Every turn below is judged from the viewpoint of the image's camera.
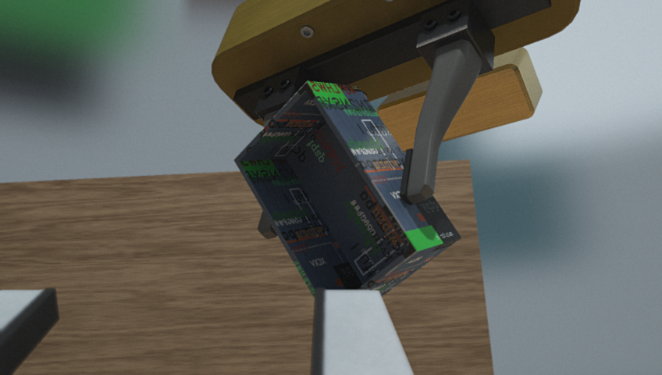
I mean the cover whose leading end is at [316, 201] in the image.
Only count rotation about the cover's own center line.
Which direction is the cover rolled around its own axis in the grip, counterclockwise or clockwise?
Counterclockwise
